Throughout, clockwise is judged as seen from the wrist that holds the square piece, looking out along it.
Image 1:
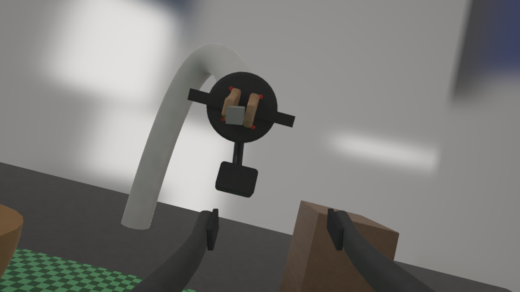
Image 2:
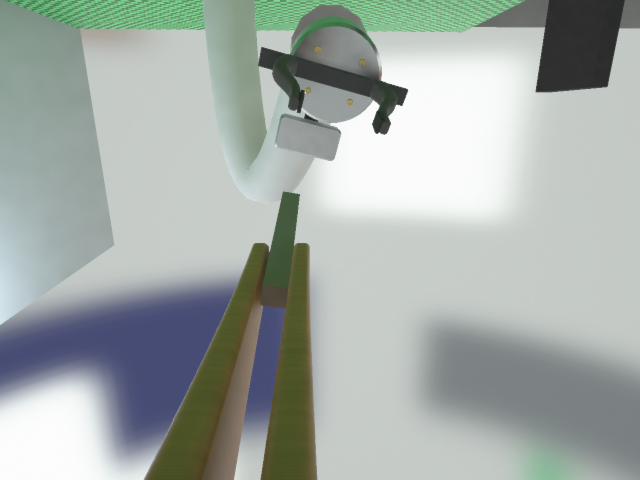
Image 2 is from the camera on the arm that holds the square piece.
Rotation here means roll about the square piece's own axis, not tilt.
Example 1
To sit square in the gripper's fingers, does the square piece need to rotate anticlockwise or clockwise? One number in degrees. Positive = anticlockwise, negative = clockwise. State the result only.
10
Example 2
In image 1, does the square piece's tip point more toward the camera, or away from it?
toward
